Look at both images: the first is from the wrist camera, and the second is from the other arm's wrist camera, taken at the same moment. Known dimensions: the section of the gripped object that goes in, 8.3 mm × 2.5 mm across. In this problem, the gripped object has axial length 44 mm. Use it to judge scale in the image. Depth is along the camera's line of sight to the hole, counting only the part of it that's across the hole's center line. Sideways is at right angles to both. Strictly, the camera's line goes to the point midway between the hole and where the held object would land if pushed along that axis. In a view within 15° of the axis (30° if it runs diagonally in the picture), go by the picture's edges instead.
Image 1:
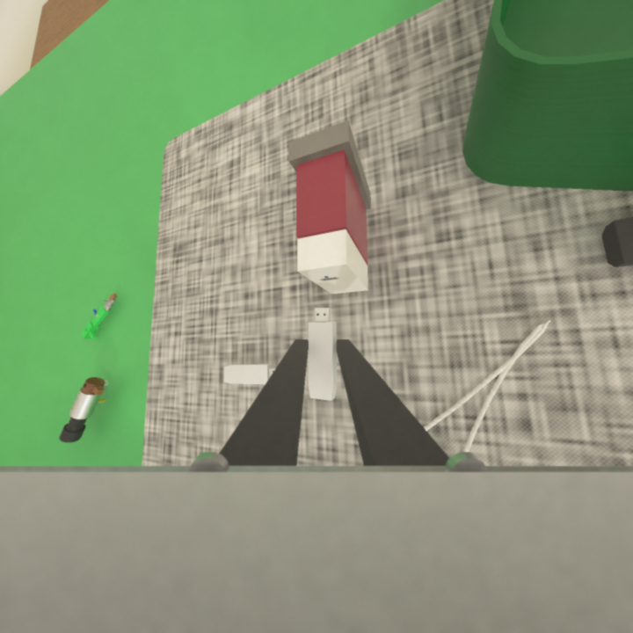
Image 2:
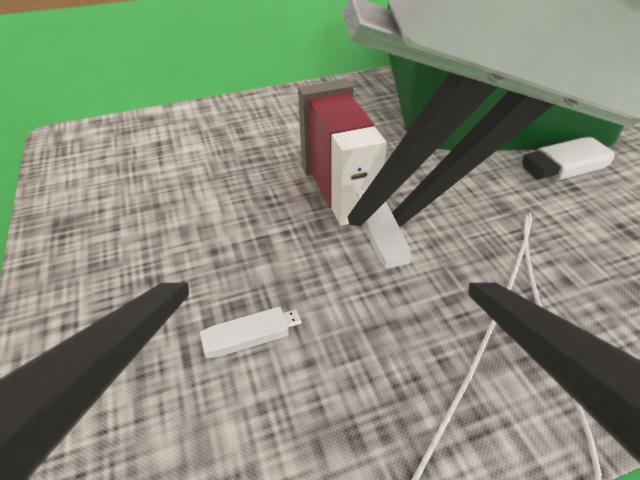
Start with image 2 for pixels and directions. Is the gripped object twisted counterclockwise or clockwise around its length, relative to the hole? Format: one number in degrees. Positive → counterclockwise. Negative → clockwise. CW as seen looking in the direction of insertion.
1
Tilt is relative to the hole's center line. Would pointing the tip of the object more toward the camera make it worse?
Yes
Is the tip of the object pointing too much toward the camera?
Yes
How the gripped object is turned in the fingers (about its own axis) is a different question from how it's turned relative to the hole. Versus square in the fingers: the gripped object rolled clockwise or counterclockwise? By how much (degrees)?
Counterclockwise, 23 degrees
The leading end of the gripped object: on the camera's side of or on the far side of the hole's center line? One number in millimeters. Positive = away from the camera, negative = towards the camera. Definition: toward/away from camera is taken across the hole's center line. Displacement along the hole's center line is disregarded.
-3.4
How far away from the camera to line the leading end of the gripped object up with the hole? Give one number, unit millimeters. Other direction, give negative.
3.4
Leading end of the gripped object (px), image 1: x=322, y=307
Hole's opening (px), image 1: x=329, y=278
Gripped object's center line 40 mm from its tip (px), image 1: x=322, y=389
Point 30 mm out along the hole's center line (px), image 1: x=330, y=338
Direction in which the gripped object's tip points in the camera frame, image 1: [0.00, -1.00, 0.02]
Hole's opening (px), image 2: x=359, y=176
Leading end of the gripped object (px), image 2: x=364, y=191
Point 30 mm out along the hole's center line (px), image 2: x=383, y=212
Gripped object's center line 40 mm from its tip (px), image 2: x=394, y=255
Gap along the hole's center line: 14.9 mm
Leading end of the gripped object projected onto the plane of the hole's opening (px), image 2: x=353, y=173
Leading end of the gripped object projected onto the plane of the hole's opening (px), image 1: x=321, y=278
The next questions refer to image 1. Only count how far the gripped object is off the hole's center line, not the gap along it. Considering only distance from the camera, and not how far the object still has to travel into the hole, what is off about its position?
It is too close to the camera
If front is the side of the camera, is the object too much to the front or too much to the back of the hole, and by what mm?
Too much to the front, 0.9 mm.
